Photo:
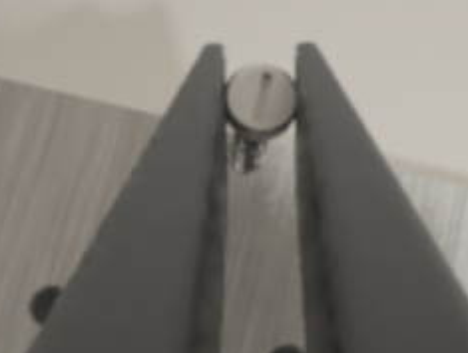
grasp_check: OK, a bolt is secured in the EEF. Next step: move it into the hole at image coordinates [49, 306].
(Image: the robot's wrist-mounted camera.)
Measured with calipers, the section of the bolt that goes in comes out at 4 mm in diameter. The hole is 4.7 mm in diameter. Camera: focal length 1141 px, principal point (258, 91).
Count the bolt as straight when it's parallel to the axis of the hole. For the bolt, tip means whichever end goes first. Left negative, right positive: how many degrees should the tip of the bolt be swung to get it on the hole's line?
4°
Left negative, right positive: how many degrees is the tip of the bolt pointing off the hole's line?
-4°
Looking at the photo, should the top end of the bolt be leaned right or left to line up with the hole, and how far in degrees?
Left, 4°
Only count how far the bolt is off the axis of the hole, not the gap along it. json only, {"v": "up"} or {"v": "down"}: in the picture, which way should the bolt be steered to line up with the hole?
{"v": "down"}
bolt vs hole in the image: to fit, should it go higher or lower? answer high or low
low
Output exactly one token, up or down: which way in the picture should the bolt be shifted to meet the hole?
down
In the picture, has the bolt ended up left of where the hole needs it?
No
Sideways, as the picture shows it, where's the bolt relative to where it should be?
Too far right
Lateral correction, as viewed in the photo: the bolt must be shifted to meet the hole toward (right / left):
Left
